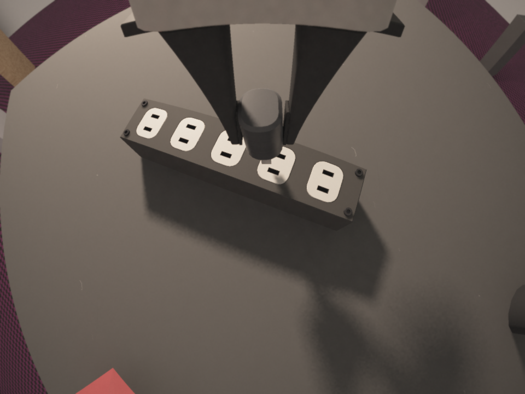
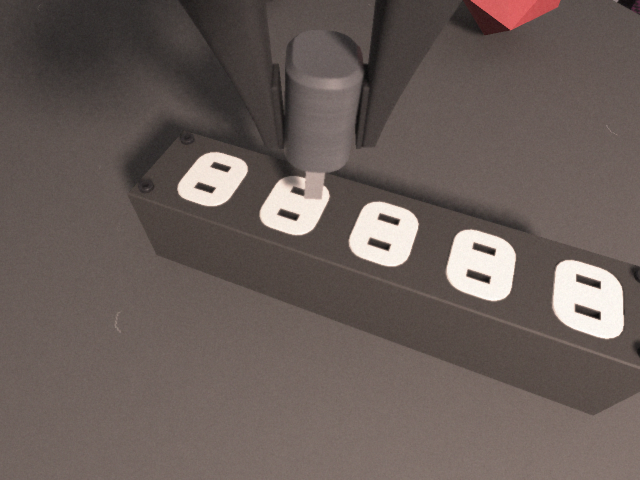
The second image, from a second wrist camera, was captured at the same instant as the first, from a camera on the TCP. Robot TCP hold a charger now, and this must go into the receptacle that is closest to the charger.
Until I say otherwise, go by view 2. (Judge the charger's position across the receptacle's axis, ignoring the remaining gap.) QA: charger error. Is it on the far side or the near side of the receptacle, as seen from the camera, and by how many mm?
Near side, 2 mm
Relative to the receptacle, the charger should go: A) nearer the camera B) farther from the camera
B
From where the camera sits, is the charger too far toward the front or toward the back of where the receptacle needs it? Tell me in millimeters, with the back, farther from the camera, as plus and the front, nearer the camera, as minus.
-2 mm
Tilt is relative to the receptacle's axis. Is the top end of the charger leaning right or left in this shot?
Right.
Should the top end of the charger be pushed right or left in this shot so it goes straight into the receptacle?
Left.
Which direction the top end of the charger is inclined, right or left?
It is inclined to the right.
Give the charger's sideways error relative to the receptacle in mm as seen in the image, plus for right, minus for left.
+7 mm
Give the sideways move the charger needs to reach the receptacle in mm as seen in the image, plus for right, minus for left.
-7 mm
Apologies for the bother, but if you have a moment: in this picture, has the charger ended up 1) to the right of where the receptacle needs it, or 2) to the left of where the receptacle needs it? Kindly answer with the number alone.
1
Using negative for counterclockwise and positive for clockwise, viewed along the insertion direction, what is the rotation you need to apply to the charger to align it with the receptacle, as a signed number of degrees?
+21.5°
